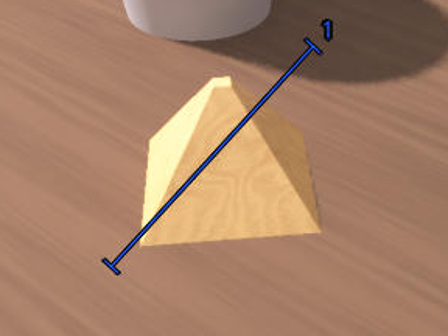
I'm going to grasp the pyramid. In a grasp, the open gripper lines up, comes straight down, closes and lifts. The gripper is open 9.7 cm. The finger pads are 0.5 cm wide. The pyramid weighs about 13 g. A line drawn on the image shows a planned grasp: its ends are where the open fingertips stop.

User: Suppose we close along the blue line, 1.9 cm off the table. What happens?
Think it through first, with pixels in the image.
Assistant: Open fingertips: (111, 266) and (313, 46)
Way in: clear.
The fingers overlap it by 1.1 cm from their tips.
They meet a corner or a slope.
That's too steep for friction to hold.
Answer: It slips out of the fingers as they lift.
